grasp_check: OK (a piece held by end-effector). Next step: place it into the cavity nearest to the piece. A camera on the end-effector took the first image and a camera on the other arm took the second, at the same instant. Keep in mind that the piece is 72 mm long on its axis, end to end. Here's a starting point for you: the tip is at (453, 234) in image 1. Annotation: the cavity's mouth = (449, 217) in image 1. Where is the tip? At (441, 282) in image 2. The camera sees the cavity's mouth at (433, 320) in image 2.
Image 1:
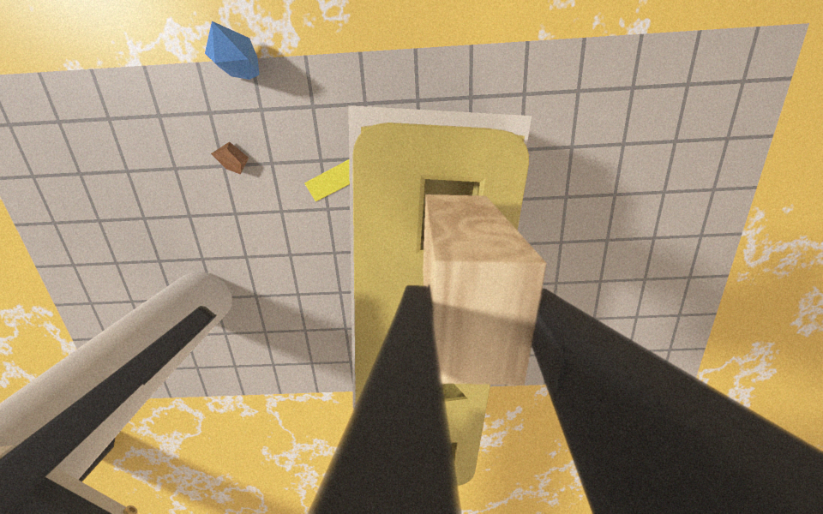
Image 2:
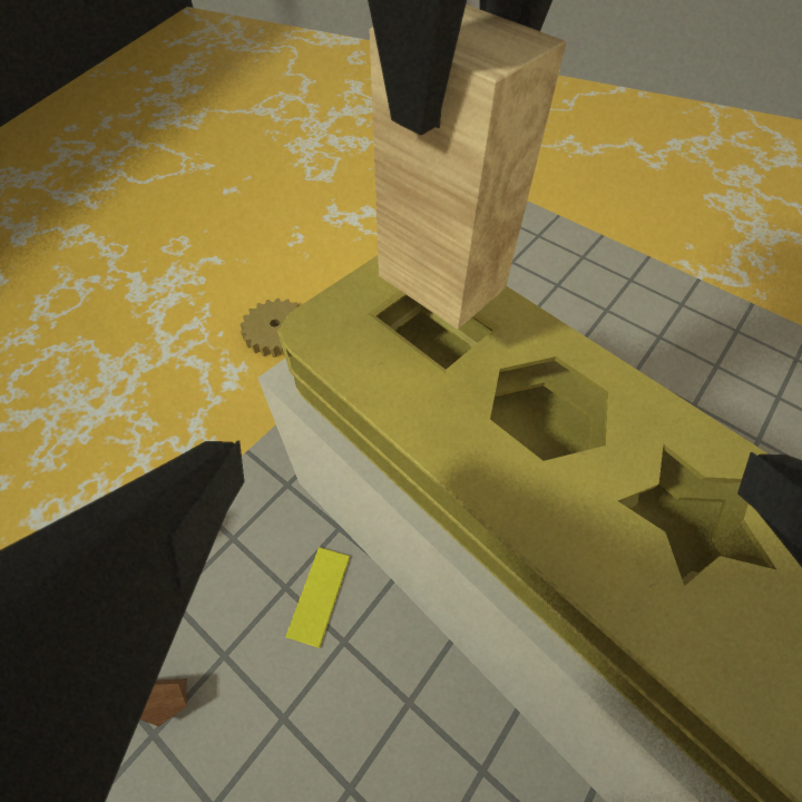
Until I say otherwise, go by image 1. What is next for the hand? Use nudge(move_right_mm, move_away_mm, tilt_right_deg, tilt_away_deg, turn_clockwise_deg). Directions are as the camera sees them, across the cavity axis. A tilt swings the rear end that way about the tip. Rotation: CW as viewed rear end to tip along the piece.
nudge(0.8, -1.7, 0, 0, 2)
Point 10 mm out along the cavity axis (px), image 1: (451, 223)
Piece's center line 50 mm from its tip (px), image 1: (470, 286)
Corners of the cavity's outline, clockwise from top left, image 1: (424, 179), (480, 182), (471, 253), (420, 250)
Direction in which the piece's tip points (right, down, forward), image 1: [0.01, -0.38, 0.93]
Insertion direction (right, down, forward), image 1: [0.01, -0.38, 0.93]
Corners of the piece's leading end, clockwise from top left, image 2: (378, 276), (427, 241), (505, 289), (457, 330)
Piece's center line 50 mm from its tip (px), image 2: (456, 135)
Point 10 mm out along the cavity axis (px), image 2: (435, 301)
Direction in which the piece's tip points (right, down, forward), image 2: [-0.01, 0.54, 0.84]
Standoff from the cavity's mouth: 20.2 mm
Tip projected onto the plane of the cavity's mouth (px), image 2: (437, 323)
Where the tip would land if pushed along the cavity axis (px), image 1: (448, 221)
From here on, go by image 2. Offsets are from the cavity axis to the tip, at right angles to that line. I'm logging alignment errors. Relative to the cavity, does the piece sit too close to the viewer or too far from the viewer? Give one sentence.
It sits too close to the viewer.
